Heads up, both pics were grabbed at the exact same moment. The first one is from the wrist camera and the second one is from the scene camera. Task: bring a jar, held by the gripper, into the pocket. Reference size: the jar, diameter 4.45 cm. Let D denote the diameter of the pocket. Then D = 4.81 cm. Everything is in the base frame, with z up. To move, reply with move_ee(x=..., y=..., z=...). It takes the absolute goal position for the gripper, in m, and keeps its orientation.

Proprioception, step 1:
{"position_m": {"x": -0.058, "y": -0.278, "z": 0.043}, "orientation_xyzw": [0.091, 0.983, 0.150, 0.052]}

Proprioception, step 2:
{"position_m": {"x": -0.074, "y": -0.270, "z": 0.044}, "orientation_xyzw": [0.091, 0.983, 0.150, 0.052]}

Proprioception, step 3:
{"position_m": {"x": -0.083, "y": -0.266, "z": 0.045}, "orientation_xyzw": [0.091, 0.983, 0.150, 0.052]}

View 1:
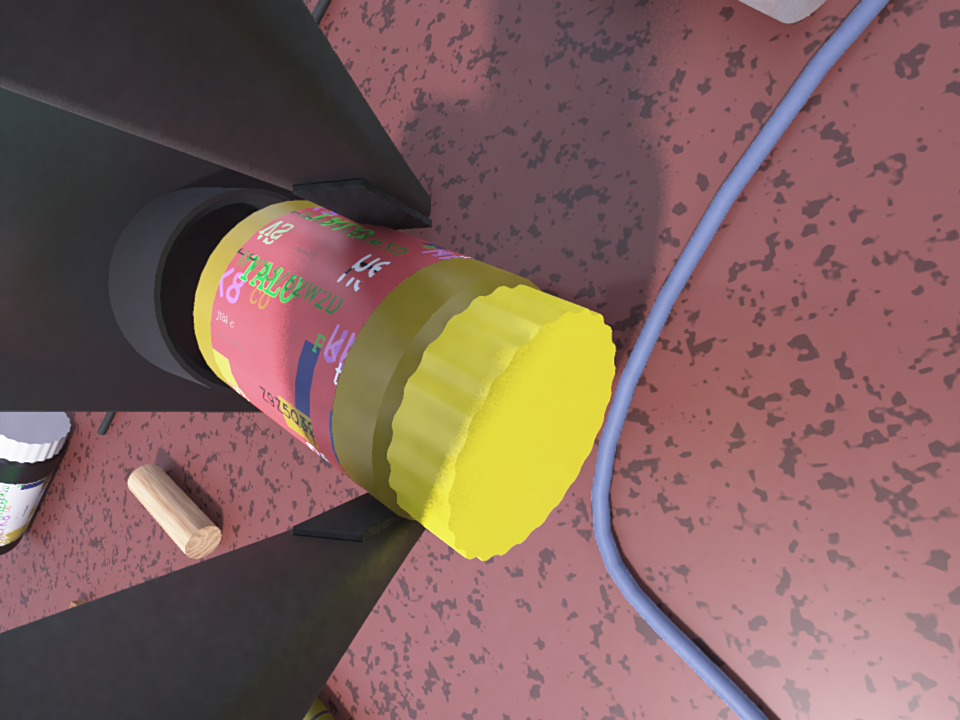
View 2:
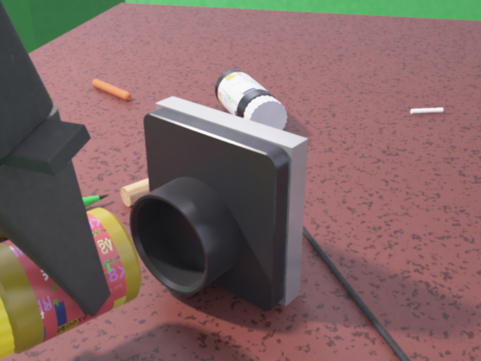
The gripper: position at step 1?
{"x": -0.058, "y": -0.278, "z": 0.043}
